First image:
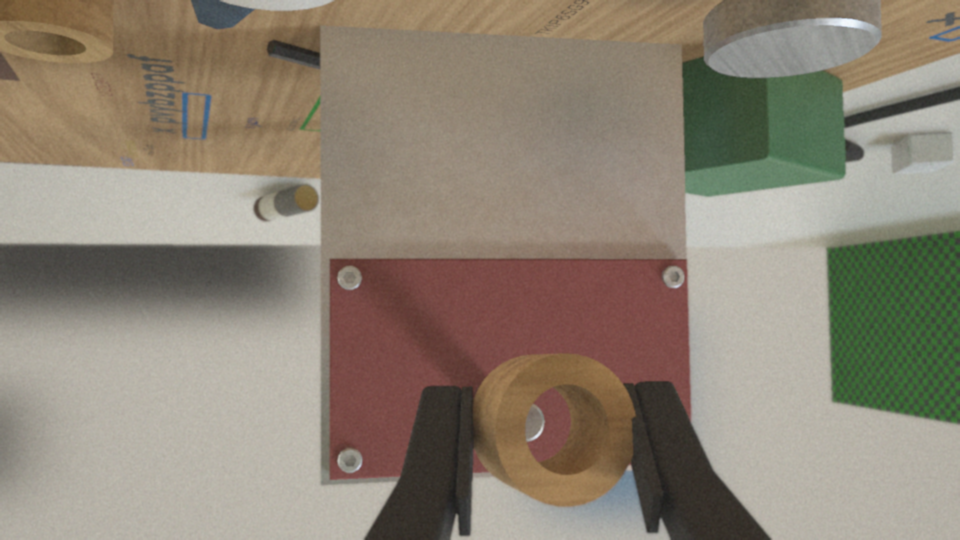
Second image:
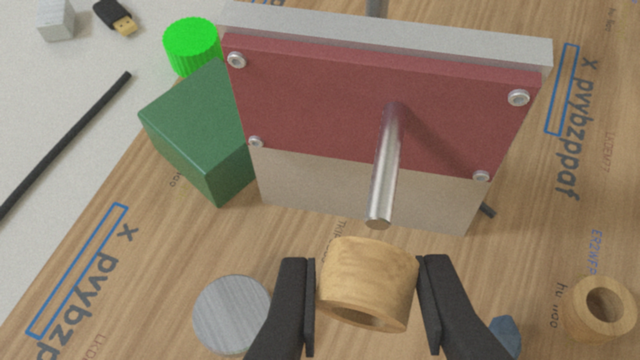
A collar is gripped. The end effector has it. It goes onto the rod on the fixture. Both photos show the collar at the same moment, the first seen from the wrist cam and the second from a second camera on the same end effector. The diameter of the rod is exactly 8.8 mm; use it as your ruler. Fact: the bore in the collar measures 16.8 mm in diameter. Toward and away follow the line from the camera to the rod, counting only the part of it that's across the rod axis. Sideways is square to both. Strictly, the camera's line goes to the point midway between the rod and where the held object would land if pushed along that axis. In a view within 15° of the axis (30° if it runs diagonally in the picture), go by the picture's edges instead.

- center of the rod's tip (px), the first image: (526, 422)
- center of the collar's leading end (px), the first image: (533, 421)
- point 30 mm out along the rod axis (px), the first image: (563, 444)
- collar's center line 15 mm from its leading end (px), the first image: (558, 427)
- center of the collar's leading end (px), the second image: (374, 255)
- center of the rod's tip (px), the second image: (377, 224)
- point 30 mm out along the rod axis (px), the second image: (362, 317)
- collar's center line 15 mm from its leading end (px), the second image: (362, 301)
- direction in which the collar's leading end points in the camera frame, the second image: [0.28, -0.86, 0.43]
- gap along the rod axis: 10 mm
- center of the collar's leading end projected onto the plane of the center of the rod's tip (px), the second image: (378, 227)
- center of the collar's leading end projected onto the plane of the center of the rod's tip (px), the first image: (523, 415)

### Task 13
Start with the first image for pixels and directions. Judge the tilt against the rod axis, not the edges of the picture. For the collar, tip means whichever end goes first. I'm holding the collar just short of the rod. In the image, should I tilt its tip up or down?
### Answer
Up

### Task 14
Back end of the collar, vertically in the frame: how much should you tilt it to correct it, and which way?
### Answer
6°, down

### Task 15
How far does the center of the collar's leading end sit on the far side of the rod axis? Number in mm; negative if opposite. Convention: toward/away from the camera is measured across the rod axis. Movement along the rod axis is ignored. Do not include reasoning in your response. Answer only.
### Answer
-1

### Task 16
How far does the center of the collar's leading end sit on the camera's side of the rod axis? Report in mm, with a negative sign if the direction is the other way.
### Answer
1

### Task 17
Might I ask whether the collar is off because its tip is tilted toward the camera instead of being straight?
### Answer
Yes

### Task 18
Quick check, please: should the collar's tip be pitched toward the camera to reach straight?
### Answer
No
